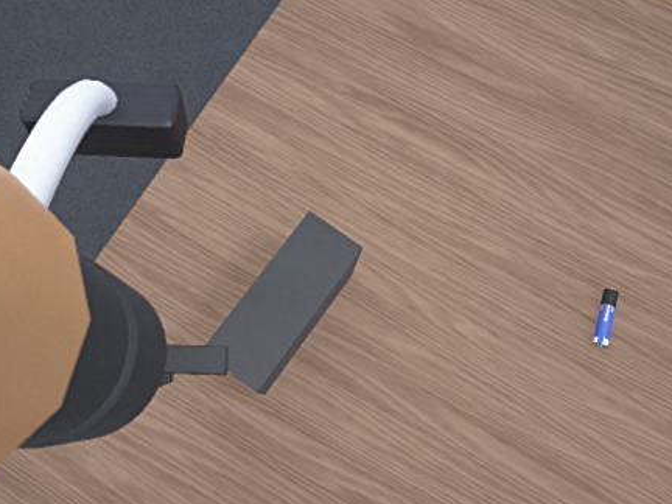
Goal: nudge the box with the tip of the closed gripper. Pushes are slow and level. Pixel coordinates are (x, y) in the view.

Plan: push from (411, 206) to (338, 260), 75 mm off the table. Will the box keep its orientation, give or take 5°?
Yes.
